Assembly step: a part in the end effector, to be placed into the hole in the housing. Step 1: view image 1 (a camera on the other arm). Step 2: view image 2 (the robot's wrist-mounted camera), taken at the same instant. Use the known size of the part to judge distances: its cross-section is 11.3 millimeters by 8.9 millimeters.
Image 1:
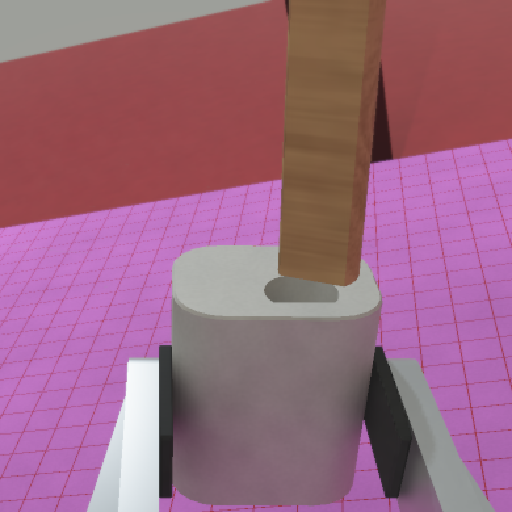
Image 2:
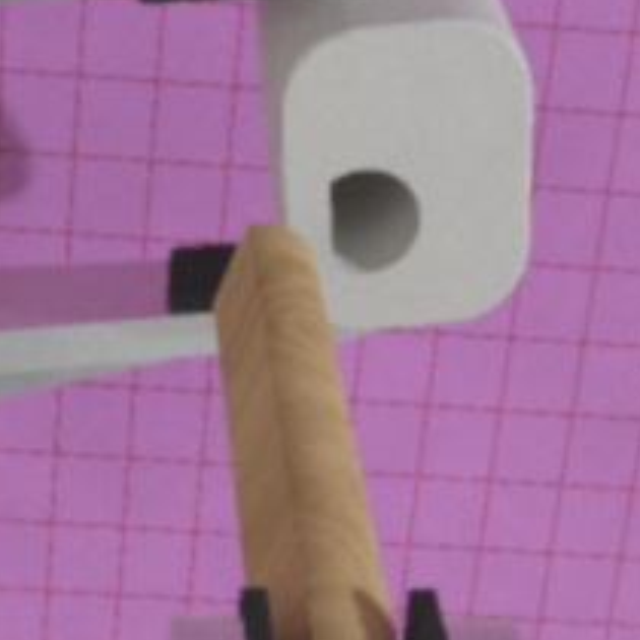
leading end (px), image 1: (318, 270)
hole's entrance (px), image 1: (301, 292)
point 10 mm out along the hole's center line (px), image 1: (307, 233)
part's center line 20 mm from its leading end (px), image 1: (328, 130)
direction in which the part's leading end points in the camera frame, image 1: [0.03, 0.82, 0.57]
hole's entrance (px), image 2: (364, 222)
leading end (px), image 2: (260, 275)
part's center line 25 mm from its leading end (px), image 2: (278, 392)
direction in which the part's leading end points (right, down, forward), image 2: [-0.01, -0.58, 0.81]
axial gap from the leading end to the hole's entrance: 9 mm
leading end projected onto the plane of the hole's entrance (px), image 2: (254, 233)
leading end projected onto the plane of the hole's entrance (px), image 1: (311, 328)
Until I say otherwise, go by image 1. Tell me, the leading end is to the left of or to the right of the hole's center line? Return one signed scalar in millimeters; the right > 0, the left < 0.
+2
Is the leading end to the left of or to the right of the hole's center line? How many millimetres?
2 mm right
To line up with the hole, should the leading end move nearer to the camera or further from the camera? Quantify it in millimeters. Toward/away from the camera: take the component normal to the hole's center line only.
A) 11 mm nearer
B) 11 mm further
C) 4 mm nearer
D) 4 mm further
B
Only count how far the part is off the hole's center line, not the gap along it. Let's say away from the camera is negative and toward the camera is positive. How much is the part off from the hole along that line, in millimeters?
+11 mm
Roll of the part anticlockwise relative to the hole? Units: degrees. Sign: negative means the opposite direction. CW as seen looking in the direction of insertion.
-25.6
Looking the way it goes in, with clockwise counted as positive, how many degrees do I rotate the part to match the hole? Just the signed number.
-25.6
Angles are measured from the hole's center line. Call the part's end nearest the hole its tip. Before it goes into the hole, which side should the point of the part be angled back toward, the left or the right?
It should be angled back toward the left.
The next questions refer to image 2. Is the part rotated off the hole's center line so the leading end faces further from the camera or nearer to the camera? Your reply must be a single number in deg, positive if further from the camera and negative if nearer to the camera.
+2.2
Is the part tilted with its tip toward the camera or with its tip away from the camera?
It's tilted 2.2° with its tip away from the camera.
